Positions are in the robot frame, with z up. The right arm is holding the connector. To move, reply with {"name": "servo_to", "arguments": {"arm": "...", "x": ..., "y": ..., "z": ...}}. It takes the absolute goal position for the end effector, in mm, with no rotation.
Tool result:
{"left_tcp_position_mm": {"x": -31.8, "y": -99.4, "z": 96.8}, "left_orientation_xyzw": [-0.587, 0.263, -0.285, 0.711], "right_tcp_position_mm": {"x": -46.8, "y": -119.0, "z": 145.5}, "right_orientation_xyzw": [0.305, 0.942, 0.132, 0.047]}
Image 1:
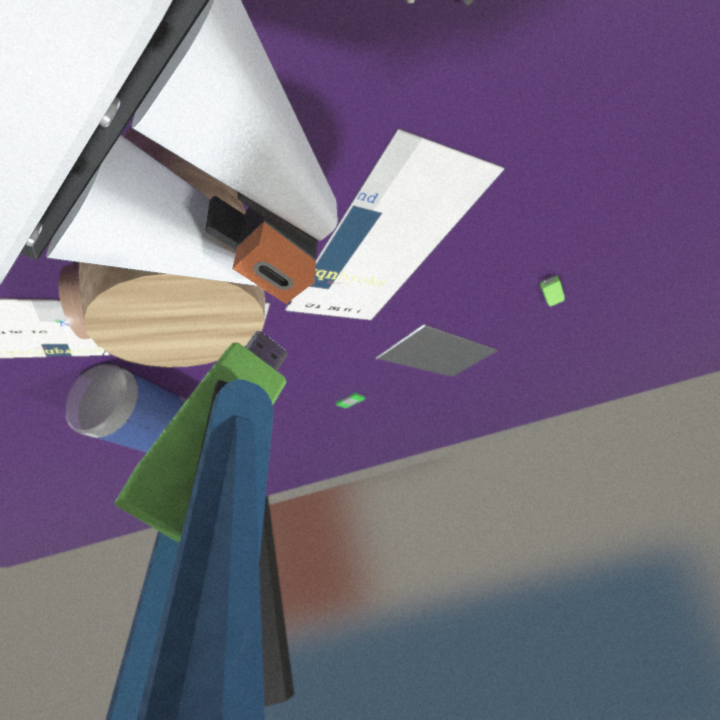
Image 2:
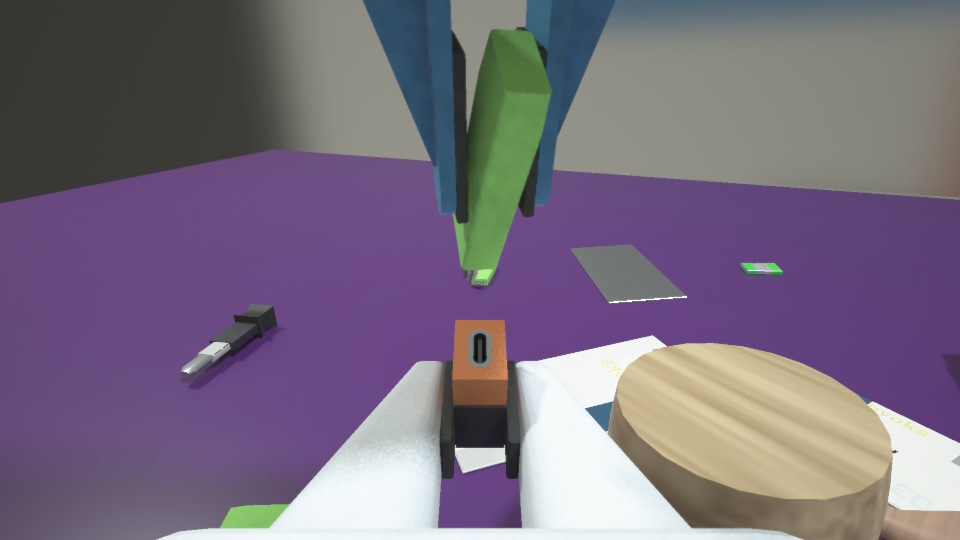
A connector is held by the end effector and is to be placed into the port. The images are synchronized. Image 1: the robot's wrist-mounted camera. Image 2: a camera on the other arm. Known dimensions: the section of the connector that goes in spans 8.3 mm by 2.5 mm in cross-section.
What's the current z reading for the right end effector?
145.5 mm
